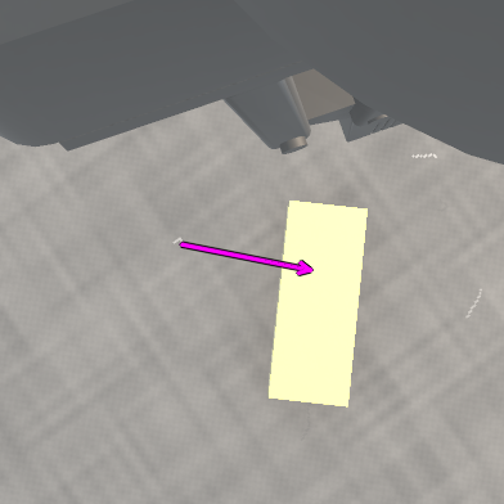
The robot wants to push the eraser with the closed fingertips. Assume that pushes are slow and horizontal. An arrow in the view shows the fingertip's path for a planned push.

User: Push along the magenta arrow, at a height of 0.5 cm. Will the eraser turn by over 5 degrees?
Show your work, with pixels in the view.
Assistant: The push goes from [182, 244] to [309, 269].
In the view, it goes mostly right.
The center of mass is at [316, 302].
The push's line passes above the center of mass.
Pushing right, above the center of mass, turns it clockwise.
Answer: Yes
